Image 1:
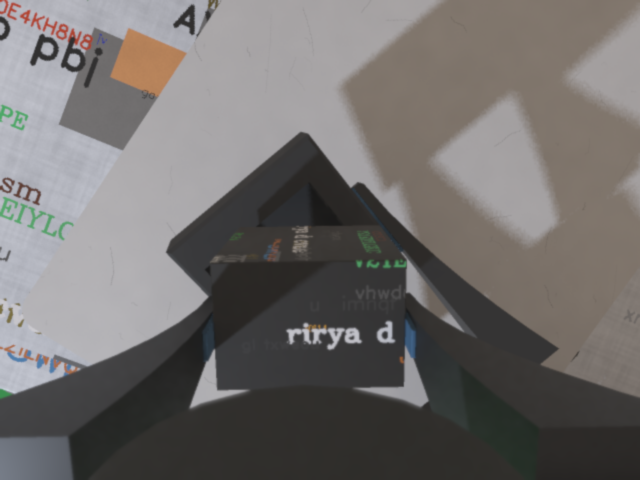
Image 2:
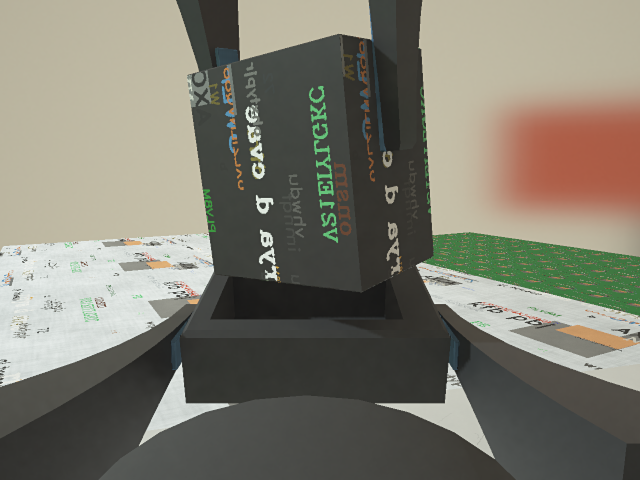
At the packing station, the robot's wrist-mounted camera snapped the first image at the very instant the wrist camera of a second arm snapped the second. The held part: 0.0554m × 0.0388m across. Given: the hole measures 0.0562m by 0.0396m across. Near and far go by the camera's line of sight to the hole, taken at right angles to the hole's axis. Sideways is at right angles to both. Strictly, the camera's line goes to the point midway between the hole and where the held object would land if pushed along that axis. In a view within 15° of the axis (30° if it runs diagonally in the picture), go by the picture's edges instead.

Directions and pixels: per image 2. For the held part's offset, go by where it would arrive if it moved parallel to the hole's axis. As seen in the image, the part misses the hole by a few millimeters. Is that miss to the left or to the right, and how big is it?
To the right, 4.5 mm
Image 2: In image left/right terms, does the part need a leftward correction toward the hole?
Yes
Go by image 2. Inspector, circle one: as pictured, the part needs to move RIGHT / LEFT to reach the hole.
Left
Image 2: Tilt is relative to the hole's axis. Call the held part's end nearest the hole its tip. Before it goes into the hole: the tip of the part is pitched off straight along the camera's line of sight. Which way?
Toward the lens
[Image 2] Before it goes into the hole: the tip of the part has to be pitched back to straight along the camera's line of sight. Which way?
Away from the lens
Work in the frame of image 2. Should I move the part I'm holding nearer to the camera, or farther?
I should move it farther.
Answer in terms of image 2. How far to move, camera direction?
6.9 mm away from the camera.
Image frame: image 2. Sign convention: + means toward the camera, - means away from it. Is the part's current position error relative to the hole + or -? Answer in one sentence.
The error is +.
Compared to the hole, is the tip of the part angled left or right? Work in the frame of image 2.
Right.
